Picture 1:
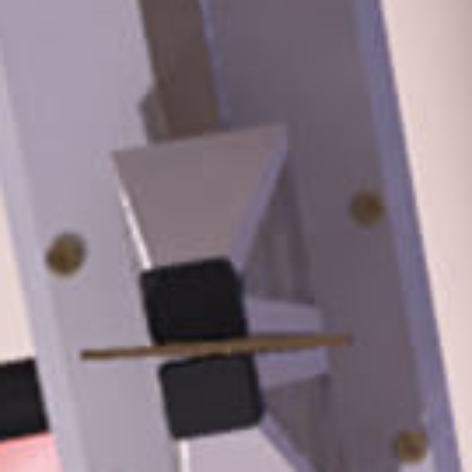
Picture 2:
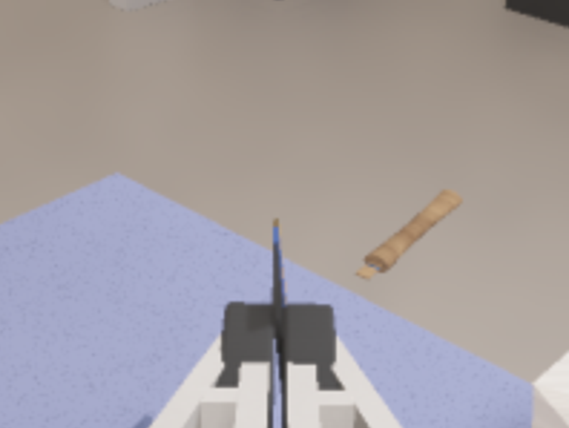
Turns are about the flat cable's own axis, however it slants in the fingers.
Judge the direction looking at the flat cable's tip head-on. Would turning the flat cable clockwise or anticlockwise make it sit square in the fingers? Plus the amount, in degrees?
Anticlockwise, 6°
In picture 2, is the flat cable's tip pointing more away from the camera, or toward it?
Away
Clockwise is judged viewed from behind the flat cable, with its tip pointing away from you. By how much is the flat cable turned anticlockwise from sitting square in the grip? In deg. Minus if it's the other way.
+6
